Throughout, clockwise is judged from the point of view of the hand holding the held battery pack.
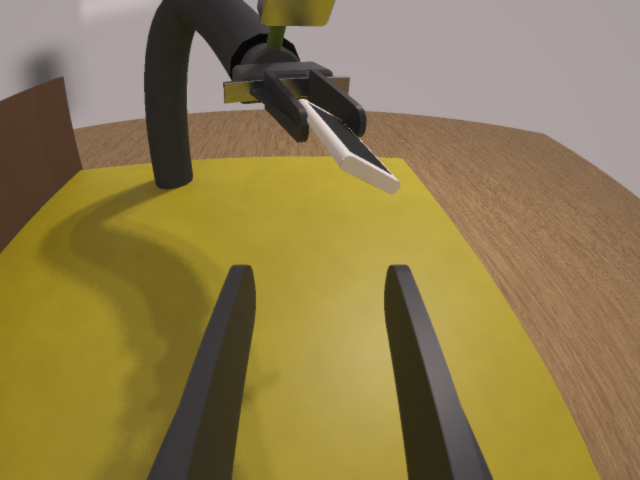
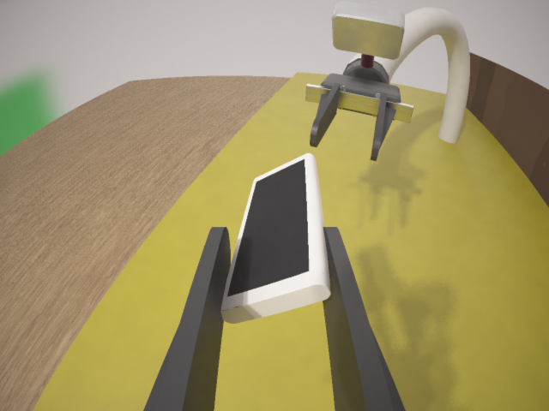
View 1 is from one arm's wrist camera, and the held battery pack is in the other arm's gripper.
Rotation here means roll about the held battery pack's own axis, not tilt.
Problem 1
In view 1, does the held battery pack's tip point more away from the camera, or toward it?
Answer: Toward
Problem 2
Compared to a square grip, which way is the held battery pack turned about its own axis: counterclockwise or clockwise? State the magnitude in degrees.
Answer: Counterclockwise, 30 degrees
